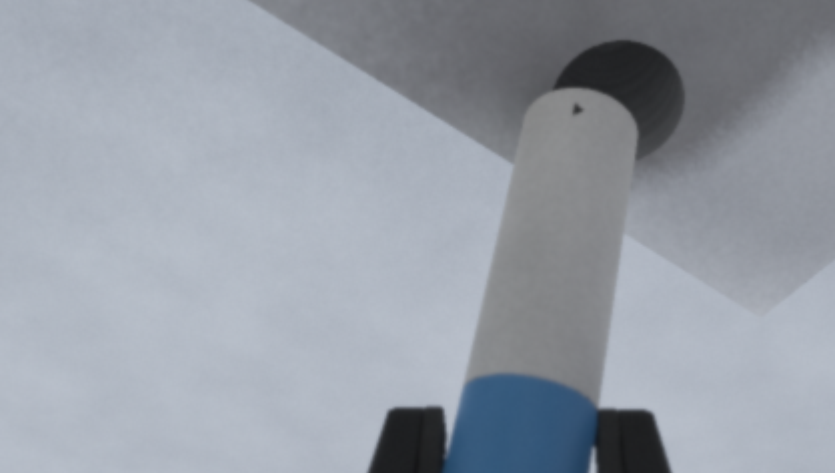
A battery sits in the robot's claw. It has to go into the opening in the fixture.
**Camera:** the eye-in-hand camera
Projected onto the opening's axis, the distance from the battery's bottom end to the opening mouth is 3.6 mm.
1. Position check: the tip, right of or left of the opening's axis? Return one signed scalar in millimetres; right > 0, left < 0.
-4.9
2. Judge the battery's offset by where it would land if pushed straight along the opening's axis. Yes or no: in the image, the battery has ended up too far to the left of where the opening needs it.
Yes
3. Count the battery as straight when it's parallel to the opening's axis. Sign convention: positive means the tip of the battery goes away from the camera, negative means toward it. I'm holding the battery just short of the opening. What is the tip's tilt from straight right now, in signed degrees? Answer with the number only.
-15
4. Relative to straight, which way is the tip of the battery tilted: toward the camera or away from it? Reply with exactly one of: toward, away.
toward
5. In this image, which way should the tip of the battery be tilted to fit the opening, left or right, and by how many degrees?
Left, 12 degrees
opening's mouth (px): [617, 106]
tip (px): [580, 129]
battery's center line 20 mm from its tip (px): [555, 262]
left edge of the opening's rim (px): [550, 116]
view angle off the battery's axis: 47°
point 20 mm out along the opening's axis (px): [631, 196]
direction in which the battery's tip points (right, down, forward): [0.17, -0.88, 0.45]
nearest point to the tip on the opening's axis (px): [619, 120]
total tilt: 20°
